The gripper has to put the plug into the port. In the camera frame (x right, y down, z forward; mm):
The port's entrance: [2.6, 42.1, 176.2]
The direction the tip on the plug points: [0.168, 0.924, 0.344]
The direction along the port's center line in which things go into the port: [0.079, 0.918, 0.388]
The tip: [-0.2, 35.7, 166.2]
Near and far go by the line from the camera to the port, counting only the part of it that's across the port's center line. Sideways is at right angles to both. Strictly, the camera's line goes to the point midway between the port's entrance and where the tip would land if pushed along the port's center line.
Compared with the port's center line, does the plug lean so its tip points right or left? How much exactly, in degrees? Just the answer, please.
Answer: right, 5°
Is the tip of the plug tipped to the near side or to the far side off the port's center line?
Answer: near side
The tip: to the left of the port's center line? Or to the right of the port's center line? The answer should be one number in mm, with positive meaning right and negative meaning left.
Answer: -2.4
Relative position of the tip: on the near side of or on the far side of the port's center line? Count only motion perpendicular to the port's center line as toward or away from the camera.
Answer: near side
